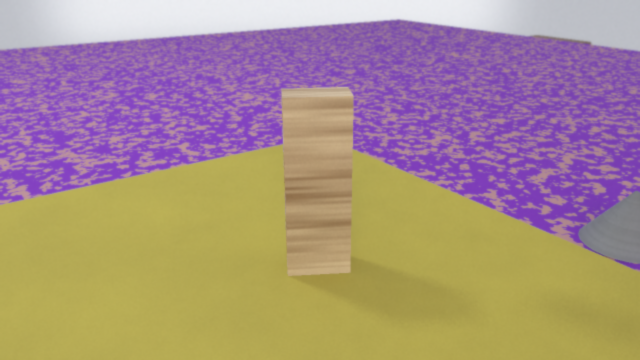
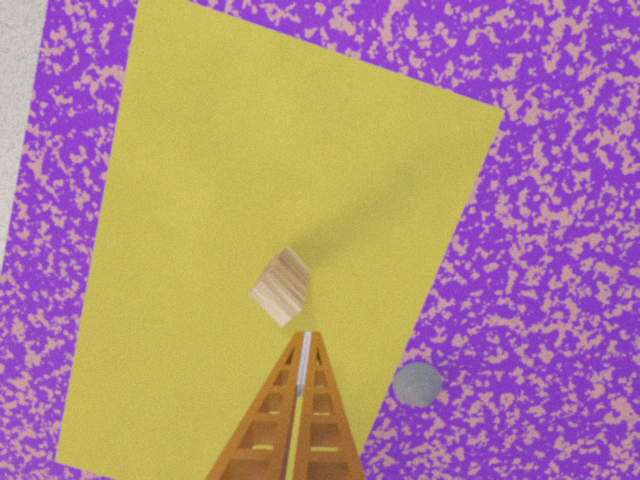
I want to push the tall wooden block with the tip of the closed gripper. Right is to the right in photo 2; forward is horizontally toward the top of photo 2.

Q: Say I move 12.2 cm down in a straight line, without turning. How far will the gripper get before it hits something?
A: About 5.7 cm
